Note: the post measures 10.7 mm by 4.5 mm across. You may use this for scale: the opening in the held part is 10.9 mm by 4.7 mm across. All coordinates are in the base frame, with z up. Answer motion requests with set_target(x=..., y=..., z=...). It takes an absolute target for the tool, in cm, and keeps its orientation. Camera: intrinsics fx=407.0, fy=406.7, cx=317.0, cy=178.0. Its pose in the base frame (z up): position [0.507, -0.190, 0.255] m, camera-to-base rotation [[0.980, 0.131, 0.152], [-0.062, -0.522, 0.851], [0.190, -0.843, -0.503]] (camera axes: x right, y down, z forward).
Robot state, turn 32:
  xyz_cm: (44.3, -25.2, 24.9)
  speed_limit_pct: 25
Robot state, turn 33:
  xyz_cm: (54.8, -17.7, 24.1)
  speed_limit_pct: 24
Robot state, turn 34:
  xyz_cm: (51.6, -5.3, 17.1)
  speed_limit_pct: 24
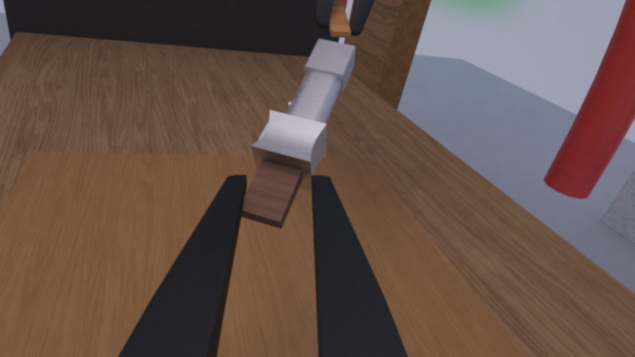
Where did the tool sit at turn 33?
(54.8, -17.7, 24.1)

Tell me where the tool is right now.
(51.6, -5.3, 17.1)
